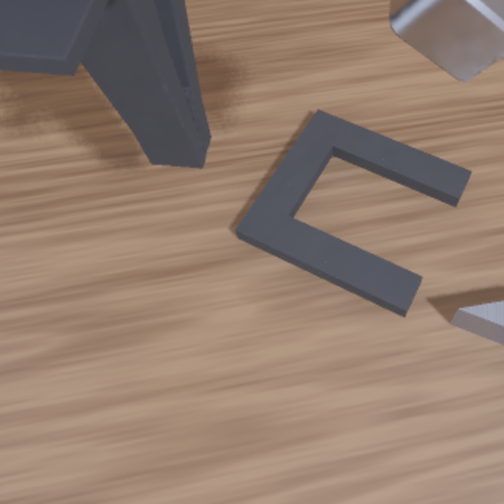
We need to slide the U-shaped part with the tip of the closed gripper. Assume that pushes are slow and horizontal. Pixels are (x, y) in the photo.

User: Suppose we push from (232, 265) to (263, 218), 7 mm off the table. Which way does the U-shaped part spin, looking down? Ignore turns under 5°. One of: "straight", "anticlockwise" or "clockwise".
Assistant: clockwise
